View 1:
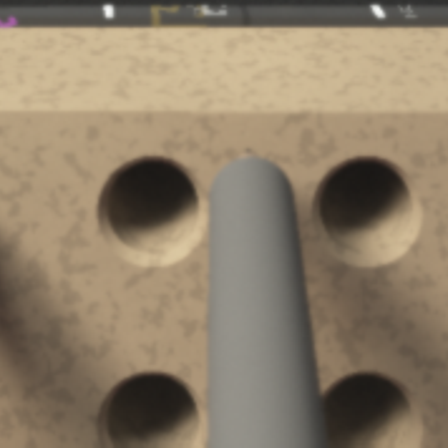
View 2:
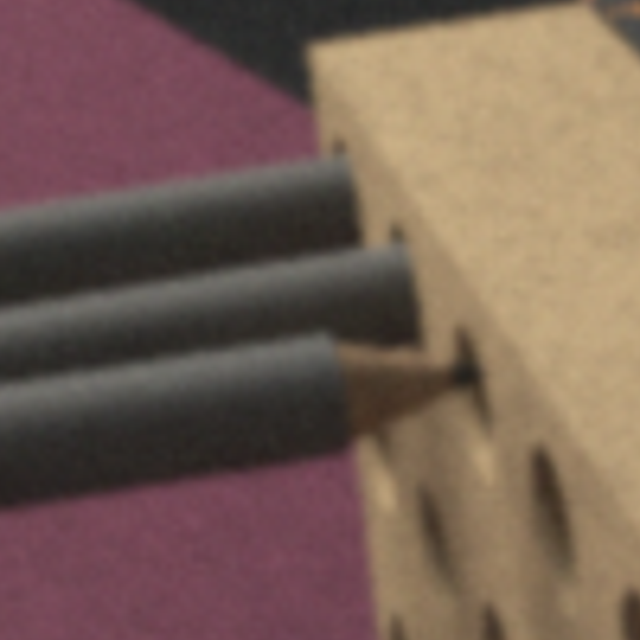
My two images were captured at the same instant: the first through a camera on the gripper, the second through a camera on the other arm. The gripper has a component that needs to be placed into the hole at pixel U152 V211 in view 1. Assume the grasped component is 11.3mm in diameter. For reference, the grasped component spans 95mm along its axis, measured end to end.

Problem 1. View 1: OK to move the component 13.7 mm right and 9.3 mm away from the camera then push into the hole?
No. That move goes the wrong way. Move the component 13.7 mm left and 9.3 mm away from the camera. Then guide it straight in.
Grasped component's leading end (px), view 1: x=248, y=152
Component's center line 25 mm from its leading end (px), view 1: x=254, y=241
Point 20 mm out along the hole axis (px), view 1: x=145, y=289
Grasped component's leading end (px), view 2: x=484, y=371
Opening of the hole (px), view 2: x=474, y=403
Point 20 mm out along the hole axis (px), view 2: x=276, y=439
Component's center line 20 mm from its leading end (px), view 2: x=275, y=405
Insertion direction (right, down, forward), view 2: [0.96, -0.18, 0.20]
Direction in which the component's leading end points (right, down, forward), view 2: [0.96, -0.17, 0.20]
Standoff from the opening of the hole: 1.5 mm
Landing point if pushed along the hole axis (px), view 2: x=499, y=369
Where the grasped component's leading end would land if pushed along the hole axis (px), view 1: x=248, y=148
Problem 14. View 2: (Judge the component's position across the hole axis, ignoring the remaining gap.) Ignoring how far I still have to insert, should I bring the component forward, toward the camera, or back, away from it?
I should bring it back.
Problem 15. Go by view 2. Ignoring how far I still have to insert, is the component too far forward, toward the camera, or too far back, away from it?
It's too far forward.
